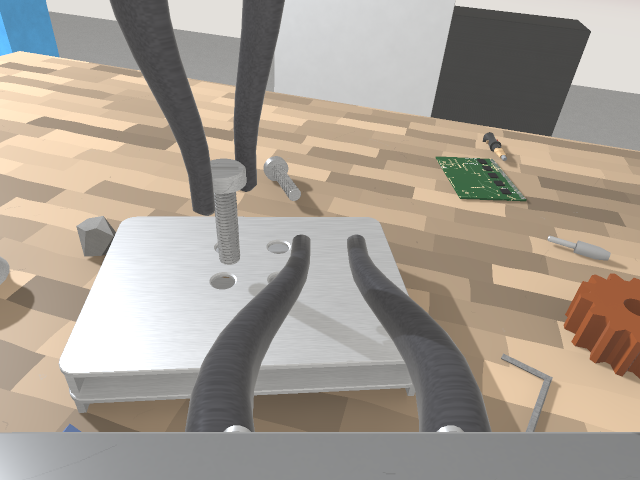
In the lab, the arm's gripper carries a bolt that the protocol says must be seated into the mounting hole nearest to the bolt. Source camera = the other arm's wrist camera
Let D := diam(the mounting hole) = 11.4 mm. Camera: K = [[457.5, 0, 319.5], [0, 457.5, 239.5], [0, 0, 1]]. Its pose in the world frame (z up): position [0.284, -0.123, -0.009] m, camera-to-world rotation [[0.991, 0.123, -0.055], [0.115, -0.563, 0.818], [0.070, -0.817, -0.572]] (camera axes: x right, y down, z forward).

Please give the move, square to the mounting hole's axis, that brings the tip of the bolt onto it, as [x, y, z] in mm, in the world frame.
[-2.5, -4.5, 0.0]
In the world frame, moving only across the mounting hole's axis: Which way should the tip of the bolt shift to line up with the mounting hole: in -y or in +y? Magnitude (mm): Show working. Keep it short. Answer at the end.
Move right ≈ -3.7 mm, along [0.95, 0.31, 0.00]
Move away from the camera ≈ -3.5 mm, along [-0.31, 0.95, 0.00]
y: -3.7 × 0.31 + -3.5 × 0.95 = -4.5 mm
Answer: 4.5 mm -y
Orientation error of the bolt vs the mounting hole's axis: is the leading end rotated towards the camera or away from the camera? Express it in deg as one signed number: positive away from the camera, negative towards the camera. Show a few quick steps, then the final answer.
Leading end at (229, 258)
30 mm back along its center line: (225, 205)
If it were straight, that would be at (227, 204)
The difference has a component of 0.8 px towards the camera
At about 1.18 px/mm, that's 0.8 / 1.18 = 0.7 mm
Its tail end leans asin(0.7 / 30) = 1° that way, so its leading end points away from the camera
Answer: 1
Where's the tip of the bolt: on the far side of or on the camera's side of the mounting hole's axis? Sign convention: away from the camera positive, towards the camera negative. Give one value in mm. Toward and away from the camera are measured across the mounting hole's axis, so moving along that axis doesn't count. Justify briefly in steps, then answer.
Leading end at (229, 258), mounting hole at (223, 280)
Gap along the axis ≈ 10.1 mm
Pushed straight in, it lands at (230, 275)
Its miss has a component of 4.6 px away from the camera
Scale that way ≈ 1.33 px/mm
Offset = 4.6 / 1.33 = 3.5 mm
Answer: 3.5
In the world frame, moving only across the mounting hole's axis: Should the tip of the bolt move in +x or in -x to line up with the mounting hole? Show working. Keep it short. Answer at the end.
Move right ≈ -3.7 mm, along [0.95, 0.31, 0.00]
Move away from the camera ≈ -3.5 mm, along [-0.31, 0.95, 0.00]
x: -3.7 × 0.95 + -3.5 × -0.31 = -2.4 mm
Answer: -x
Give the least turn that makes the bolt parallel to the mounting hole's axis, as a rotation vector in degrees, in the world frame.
[-2, 1, 0]
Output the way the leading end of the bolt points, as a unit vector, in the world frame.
[0.01, 0.03, -1.00]
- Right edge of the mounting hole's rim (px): (235, 279)
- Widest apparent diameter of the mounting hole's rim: 24 px
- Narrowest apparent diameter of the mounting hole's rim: 15 px
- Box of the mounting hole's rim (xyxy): [211, 273, 235, 288]
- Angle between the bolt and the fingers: 0°
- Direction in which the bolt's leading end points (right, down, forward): [-0.05, 0.80, 0.59]
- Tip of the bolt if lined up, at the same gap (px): (222, 263)
